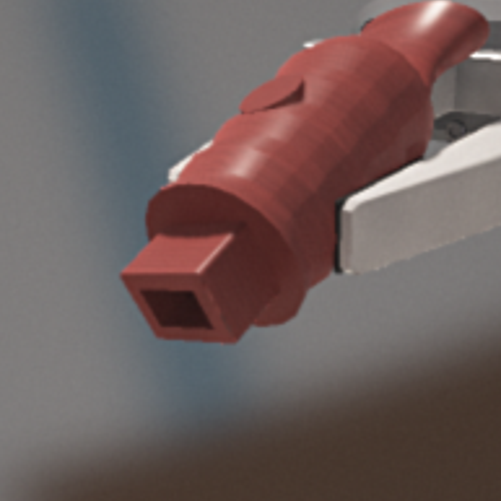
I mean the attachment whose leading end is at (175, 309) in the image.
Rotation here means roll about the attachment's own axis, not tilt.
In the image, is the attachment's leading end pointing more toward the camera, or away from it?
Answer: Toward
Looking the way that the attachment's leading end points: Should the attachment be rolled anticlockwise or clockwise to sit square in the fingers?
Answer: Anticlockwise
